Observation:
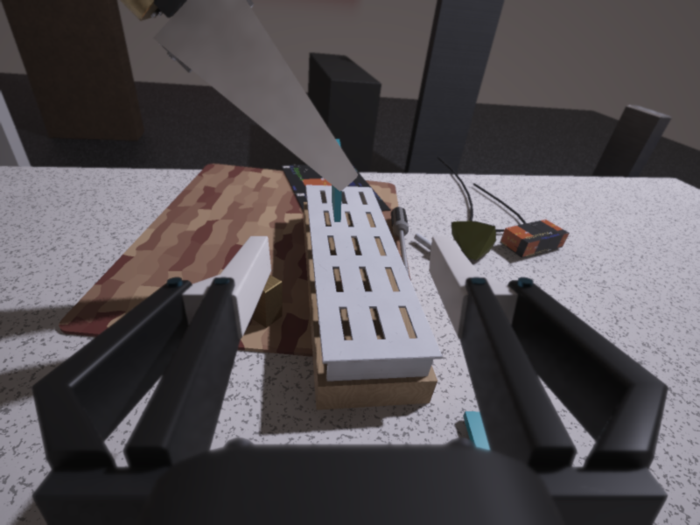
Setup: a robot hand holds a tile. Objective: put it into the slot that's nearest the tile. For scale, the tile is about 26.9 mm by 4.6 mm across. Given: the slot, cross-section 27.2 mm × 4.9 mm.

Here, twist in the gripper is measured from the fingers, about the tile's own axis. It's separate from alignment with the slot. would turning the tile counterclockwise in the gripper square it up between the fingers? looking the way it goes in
yes
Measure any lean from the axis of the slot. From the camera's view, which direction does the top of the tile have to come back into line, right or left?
Right
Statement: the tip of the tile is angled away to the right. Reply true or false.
true
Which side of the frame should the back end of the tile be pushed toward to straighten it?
Right
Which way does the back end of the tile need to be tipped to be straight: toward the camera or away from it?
The back end needs to be tipped away from the camera.
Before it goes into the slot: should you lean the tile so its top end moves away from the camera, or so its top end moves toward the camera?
away
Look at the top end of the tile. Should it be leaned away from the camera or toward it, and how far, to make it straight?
Away from the camera, 6 degrees
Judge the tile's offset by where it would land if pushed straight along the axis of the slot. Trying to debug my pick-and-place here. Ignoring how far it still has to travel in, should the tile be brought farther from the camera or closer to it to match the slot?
Closer
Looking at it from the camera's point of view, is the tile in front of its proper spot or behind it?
behind
